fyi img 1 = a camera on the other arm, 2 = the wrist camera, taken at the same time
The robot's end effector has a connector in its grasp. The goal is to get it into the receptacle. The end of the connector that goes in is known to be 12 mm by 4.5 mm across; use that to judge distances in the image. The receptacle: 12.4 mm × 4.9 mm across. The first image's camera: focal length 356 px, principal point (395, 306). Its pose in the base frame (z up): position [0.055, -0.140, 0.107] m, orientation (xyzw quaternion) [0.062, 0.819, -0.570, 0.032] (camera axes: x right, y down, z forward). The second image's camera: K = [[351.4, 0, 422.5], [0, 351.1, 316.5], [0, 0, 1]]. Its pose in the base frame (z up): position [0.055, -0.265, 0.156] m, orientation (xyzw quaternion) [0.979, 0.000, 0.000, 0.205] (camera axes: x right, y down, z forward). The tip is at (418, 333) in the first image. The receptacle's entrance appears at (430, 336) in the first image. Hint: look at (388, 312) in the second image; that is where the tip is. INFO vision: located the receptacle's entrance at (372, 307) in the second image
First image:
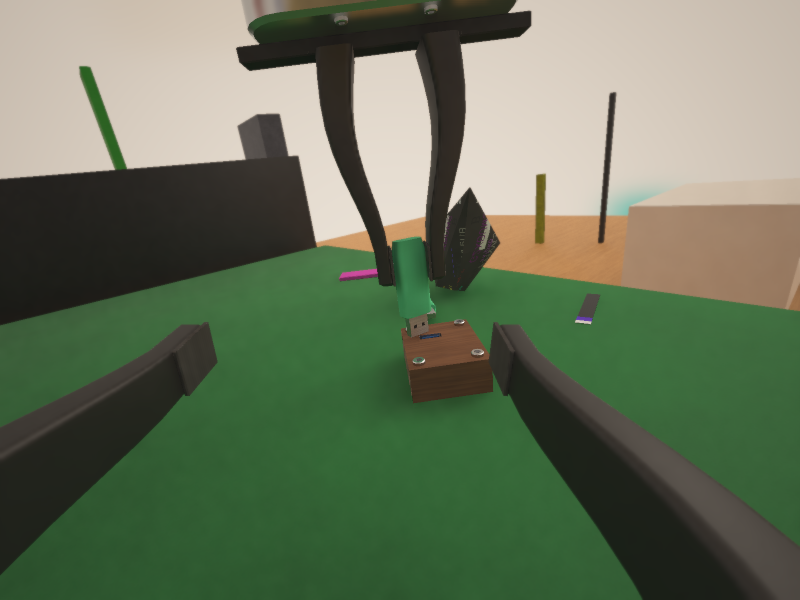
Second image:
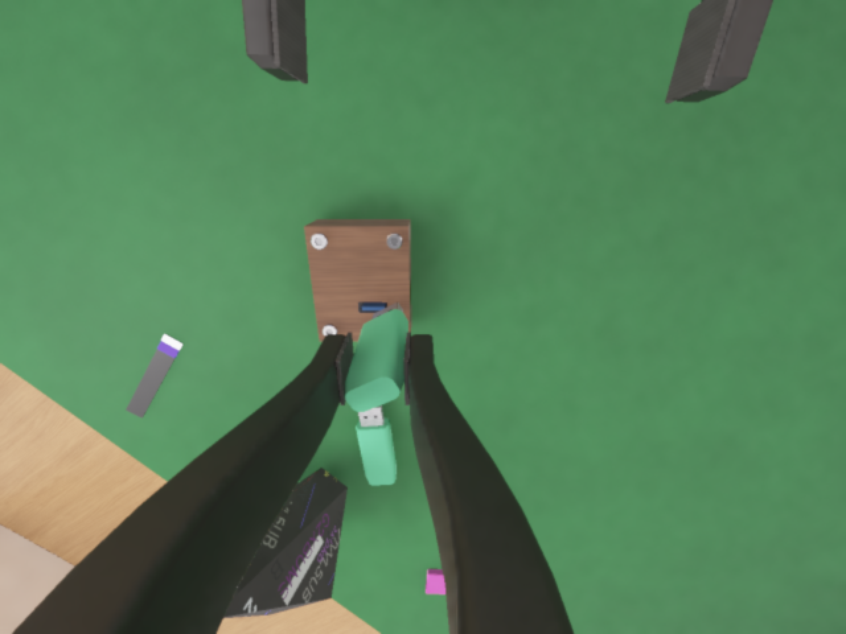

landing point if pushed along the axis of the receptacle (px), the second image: (388, 310)
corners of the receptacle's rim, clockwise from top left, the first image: (418, 335), (440, 332), (442, 336), (420, 339)
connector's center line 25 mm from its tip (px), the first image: (413, 291)
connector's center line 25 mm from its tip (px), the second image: (382, 343)
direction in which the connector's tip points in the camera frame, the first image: [0.13, 0.95, 0.30]

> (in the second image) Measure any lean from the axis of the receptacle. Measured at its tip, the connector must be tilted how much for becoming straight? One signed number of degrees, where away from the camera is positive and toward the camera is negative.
+3.0°

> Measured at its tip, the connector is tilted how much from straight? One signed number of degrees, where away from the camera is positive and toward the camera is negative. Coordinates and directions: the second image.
-3.0°
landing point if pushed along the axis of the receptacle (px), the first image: (418, 336)

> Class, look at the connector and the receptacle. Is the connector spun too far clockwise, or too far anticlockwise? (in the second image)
anticlockwise

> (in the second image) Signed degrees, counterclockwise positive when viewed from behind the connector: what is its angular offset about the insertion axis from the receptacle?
+27.9
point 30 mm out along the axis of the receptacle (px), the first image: (425, 285)
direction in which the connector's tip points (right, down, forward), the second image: [-0.01, -0.45, 0.89]

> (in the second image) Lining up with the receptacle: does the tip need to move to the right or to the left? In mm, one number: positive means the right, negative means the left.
-6.6

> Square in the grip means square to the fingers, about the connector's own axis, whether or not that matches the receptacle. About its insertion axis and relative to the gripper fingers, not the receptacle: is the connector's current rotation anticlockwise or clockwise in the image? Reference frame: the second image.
anticlockwise

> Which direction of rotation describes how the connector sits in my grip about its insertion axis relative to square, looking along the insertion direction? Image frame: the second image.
Counterclockwise
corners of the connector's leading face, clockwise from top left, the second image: (372, 313), (397, 301), (403, 310), (378, 322)
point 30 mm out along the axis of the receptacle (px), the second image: (361, 340)

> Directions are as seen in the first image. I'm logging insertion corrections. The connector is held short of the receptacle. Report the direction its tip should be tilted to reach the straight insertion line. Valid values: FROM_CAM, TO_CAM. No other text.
FROM_CAM

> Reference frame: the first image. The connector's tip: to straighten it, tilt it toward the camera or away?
Away, by 3.2°.
